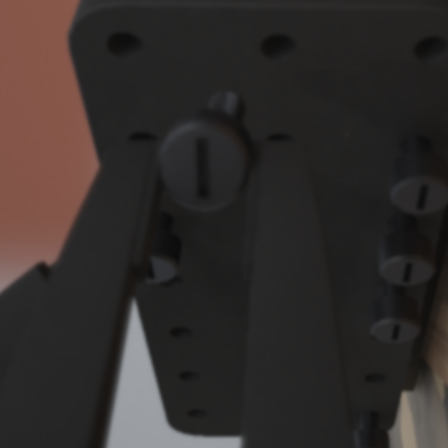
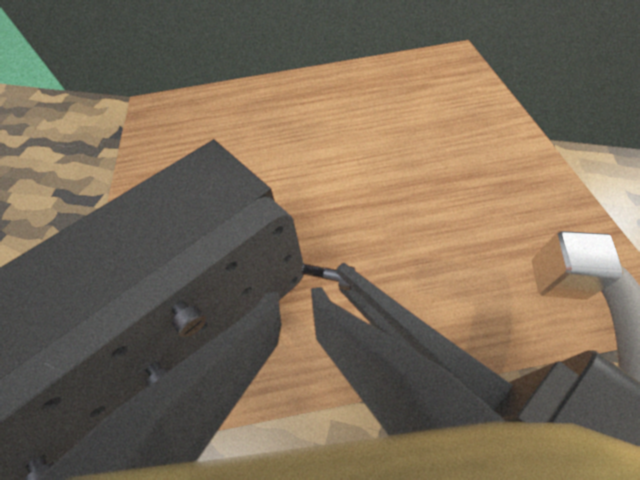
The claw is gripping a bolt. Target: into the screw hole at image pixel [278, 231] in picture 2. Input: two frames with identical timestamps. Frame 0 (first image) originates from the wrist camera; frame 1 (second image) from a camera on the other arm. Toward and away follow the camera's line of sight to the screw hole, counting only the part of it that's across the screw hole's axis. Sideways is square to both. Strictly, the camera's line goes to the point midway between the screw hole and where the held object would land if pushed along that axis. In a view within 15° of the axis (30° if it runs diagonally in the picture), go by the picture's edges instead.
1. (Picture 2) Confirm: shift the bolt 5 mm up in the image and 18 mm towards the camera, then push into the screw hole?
No. Tilt the bolt's back end 32° down in the image and 8° towards the camera, pivoting on its tip. Then make that move, and guide it straight in.
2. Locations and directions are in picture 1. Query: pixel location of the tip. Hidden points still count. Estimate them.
(227, 108)
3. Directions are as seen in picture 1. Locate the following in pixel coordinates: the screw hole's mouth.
(125, 45)
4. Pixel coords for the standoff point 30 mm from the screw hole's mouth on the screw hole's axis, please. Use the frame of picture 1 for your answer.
(83, 199)
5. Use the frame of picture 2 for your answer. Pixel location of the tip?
(303, 269)
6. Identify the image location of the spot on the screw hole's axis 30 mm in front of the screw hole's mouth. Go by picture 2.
(323, 273)
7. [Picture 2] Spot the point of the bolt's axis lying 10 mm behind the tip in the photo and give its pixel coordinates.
(323, 272)
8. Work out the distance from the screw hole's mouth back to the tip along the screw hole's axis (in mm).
14
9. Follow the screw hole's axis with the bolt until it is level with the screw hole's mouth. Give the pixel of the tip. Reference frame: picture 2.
(285, 251)
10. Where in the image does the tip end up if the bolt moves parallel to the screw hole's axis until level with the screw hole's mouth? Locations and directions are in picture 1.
(234, 45)
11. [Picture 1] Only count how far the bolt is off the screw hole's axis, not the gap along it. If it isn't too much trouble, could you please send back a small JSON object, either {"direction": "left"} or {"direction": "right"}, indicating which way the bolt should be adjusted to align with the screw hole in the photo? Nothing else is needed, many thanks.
{"direction": "left"}
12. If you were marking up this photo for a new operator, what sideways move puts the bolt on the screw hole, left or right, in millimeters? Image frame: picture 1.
Left, 18 mm
